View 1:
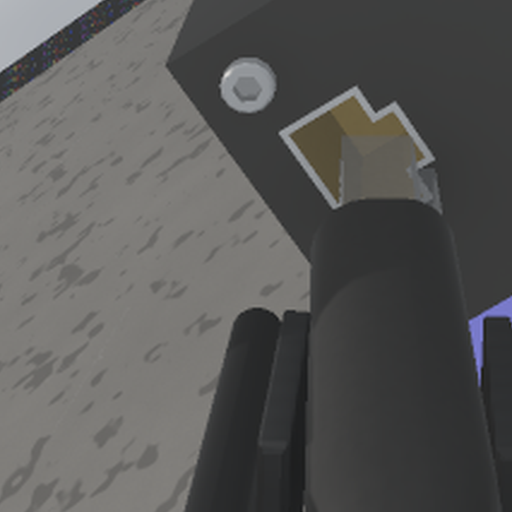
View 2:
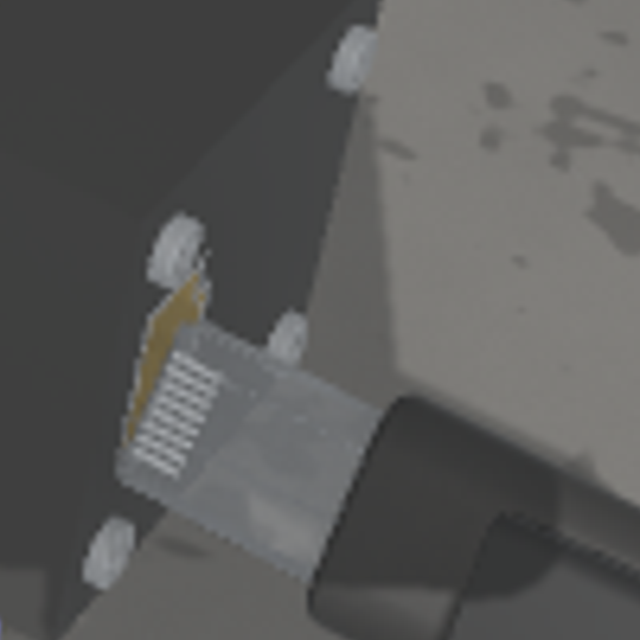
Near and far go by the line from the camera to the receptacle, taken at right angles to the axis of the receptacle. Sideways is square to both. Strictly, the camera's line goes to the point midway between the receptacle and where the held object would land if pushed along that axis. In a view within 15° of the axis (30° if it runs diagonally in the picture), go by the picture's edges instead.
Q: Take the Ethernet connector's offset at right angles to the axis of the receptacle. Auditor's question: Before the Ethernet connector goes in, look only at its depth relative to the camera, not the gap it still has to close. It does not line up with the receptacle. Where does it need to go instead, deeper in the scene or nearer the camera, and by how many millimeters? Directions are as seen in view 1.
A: Nearer the camera, 2.5 mm

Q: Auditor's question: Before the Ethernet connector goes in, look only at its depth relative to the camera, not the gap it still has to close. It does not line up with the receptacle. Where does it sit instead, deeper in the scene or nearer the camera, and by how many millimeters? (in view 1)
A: Deeper in the scene, 2.5 mm

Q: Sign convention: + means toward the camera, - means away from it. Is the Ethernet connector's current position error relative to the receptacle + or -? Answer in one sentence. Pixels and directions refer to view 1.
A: The error is -.

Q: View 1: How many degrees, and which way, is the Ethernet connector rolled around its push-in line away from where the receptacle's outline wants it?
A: 34.2° clockwise.

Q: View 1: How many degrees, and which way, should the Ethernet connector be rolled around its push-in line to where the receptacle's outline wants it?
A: 34.2° counterclockwise.

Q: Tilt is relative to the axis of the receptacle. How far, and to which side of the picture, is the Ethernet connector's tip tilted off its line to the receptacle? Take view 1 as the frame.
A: 2.6° to the left

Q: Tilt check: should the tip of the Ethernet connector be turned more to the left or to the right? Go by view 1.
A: right

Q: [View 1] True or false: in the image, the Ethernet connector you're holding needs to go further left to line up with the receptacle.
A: True

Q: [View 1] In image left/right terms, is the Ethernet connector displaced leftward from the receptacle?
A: No

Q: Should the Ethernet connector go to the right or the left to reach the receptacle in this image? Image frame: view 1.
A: The left
